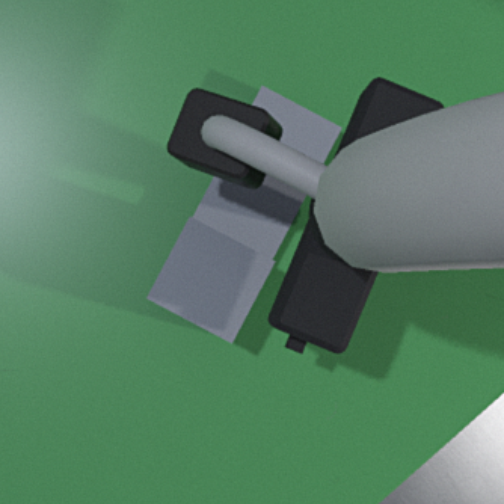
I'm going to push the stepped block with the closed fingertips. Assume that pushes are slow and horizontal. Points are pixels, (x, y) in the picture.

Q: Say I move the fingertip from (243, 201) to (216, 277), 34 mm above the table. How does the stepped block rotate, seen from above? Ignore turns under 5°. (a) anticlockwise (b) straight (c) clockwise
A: b
